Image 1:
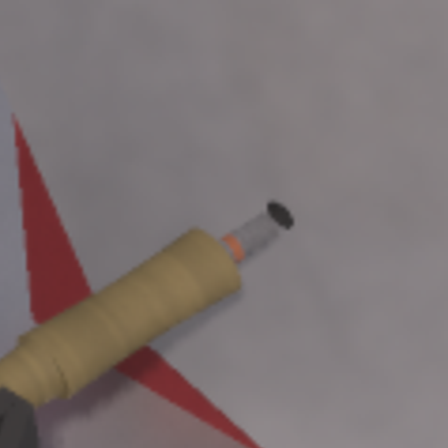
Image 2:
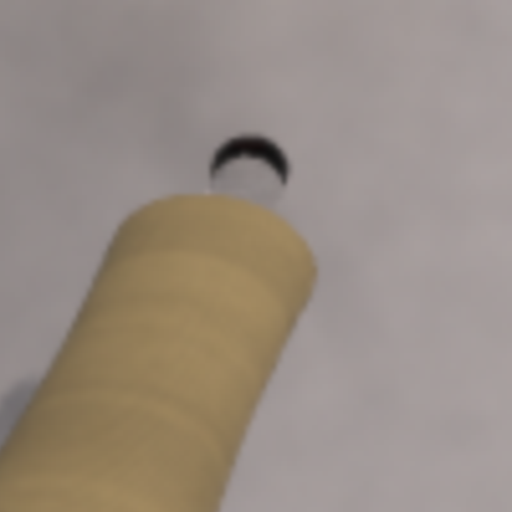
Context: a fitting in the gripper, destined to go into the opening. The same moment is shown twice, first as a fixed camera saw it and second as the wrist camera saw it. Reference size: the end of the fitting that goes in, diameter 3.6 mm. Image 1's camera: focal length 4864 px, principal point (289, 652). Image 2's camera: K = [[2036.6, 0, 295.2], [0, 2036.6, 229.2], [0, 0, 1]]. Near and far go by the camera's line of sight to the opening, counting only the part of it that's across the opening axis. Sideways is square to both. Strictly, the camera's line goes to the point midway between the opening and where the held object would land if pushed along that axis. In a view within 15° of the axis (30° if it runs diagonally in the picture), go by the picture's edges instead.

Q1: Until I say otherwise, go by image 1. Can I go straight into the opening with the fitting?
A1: No. Tilt the fitting's rear end 11 degrees toward the bottom of the picture and 6 degrees toward the viewer, pivoting on its tip. Then push it straight in.

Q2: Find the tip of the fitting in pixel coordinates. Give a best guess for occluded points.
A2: (269, 224)

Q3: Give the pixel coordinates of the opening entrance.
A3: (280, 215)

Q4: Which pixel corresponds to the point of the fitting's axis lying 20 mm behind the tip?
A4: (140, 306)

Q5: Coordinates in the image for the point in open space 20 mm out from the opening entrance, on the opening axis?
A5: (177, 315)

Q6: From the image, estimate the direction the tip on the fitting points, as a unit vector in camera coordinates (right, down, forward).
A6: [0.77, -0.52, 0.38]

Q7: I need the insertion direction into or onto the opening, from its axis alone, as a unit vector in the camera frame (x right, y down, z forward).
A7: [0.61, -0.64, 0.47]

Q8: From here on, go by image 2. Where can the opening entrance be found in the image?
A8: (249, 170)

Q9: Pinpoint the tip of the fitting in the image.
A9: (249, 187)

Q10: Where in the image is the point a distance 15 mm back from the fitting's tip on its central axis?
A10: (180, 332)

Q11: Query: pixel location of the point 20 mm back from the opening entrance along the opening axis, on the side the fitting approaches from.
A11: (253, 371)

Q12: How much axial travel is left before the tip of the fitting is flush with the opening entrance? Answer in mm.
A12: 2.0 mm

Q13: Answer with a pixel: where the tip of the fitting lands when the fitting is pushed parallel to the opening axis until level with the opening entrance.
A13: (249, 170)

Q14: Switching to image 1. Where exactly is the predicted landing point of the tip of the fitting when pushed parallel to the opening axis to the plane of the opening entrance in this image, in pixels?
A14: (280, 215)
